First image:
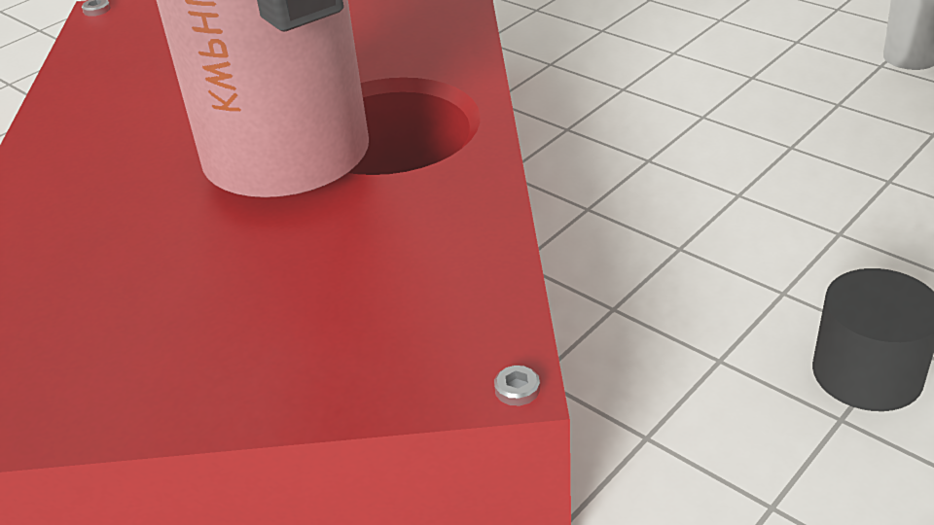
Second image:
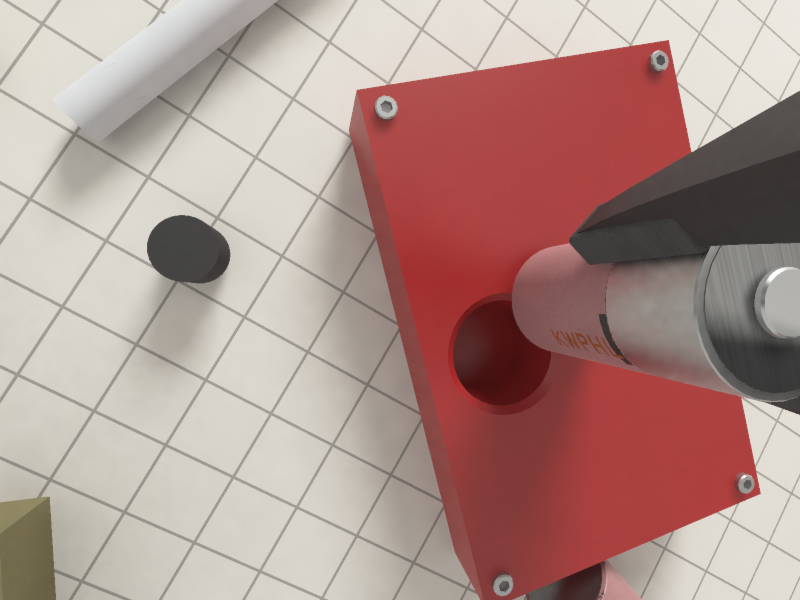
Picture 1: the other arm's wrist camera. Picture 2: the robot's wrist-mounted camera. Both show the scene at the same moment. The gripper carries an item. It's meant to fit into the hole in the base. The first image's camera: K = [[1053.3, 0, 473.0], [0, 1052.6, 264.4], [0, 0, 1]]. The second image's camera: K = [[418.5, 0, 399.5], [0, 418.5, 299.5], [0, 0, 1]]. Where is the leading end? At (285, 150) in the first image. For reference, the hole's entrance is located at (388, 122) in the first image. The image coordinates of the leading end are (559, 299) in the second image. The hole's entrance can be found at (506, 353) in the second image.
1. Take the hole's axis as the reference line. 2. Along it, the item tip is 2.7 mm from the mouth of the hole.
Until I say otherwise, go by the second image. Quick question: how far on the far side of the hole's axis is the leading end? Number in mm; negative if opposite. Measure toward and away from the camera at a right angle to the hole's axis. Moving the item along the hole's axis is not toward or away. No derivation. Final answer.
11
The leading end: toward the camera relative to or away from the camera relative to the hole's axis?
Away
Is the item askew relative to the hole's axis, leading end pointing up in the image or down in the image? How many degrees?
0 degrees
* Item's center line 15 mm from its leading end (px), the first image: (267, 64)
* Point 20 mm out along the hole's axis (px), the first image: (373, 10)
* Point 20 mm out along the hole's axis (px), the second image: (551, 367)
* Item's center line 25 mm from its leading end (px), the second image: (635, 300)
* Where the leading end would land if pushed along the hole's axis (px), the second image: (553, 299)
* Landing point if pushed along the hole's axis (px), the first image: (289, 164)
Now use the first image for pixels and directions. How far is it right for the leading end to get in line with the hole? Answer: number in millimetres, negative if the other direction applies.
17
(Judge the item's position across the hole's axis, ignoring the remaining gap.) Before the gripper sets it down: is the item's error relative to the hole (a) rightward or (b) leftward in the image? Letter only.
b
